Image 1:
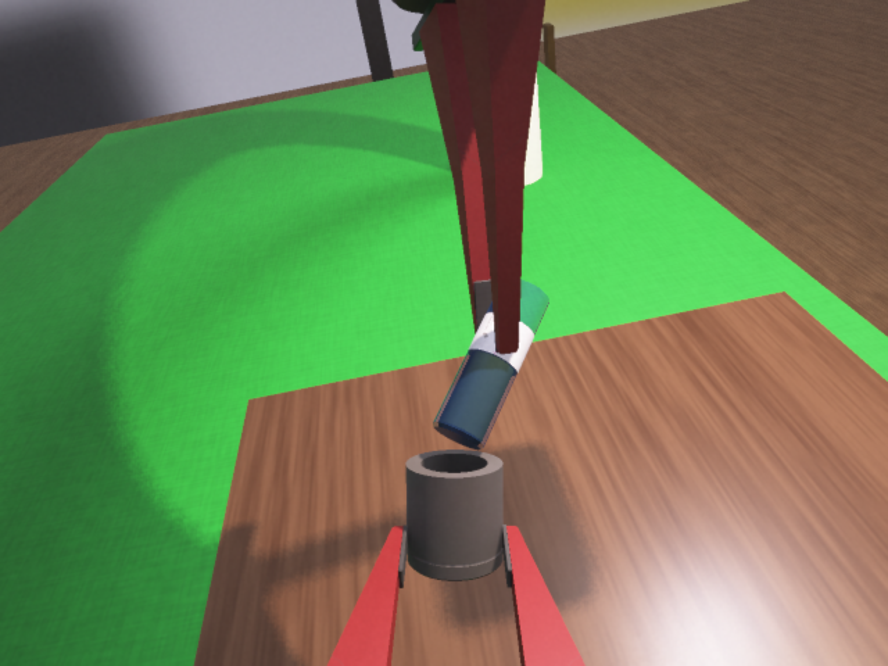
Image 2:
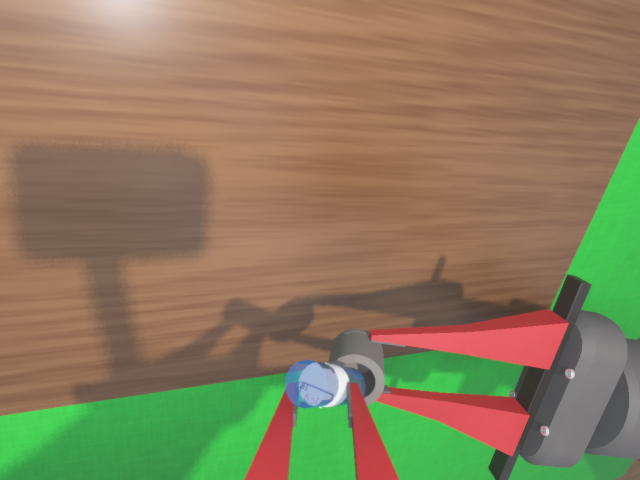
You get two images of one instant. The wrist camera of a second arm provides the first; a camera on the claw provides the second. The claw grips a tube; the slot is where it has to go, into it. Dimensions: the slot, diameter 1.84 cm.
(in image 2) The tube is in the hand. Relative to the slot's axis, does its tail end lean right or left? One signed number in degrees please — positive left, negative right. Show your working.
Tip at (348,385)
30 mm back along its center line: (324,384)
If it were straight, that would be at (344,430)
The difference has a component of 23.5 px left
At about 2.68 px/mm, that's 23.5 / 2.68 = 8.8 mm
Its tail end leans asin(8.8 / 30) = 17° that way, so its tip points right
Final answer: +17
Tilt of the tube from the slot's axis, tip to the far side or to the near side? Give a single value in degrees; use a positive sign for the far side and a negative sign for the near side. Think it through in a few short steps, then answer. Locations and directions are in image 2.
Tip at (348,385)
30 mm back along its center line: (324,384)
If it were straight, that would be at (344,430)
The difference has a component of 34.7 px to the near side
At about 2.34 px/mm, that's 34.7 / 2.34 = 14.8 mm
Its tail end leans asin(14.8 / 30) = 30° that way, so its tip points to the far side
Final answer: +30
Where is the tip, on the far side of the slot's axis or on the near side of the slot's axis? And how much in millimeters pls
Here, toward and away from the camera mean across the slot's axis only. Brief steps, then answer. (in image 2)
Image 2: tip at (348,385), slot at (354,381)
Image 1: tip at (456,438), slot at (454,462)
Let g be the gap along the axis, d the offset away from image 2's camera, and s the offset to the right in image 2
s ≈ -2.7 mm
In image 2 it looks 2.1 mm out along the axis: 0.52 g + 0.85 d + 0.01 s = 2.1
In image 1 it looks 6.6 mm out along the axis: 0.96 g - 0.05 d - 0.28 s = 6.6
Solving: g = 6.0 mm, d = -1.2 mm
Final answer: 1.2 mm to the near side
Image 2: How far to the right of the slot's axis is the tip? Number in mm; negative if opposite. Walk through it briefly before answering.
Tip at (348,385), slot at (354,381)
Gap along the axis ≈ 6.1 mm
Pushed straight in, it lands at (349,378)
Its miss has a component of 6.0 px left
Scale that way ≈ 2.24 px/mm
Offset = 6.0 / 2.24 = 2.7 mm
Final answer: -2.7
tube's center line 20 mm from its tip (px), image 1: (486,375)
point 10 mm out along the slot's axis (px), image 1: (454,426)
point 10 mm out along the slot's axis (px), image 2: (354,394)
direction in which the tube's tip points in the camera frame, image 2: [0.35, 0.29, 0.89]
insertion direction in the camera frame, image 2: [0.11, -0.25, 0.96]
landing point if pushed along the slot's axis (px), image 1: (456,459)
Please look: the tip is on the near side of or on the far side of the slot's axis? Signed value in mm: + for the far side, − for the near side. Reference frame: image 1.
+2.8
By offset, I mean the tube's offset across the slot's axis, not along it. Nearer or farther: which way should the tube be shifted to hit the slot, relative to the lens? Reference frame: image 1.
Nearer
